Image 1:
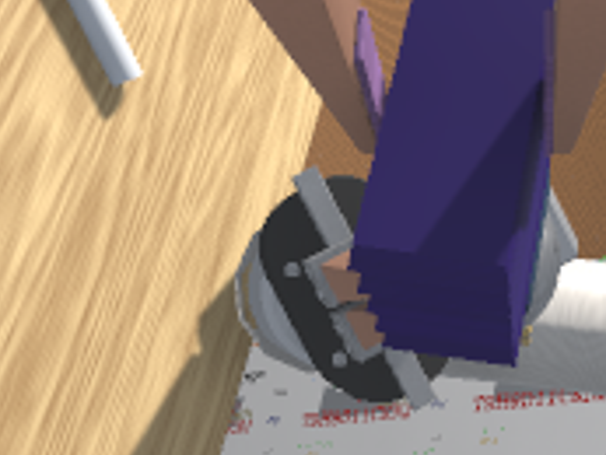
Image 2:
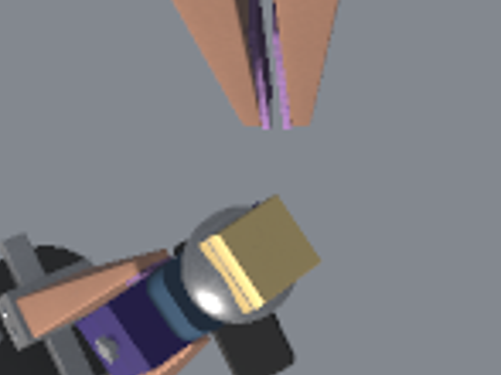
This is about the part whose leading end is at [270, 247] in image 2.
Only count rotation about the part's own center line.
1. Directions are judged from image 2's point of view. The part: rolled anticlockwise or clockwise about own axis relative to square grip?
Anticlockwise

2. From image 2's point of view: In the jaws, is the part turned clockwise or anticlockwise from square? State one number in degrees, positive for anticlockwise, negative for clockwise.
8.6

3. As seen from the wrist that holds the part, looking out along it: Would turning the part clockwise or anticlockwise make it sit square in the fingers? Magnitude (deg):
8.6 deg anticlockwise

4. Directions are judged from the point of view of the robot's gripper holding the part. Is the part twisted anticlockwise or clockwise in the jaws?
Clockwise
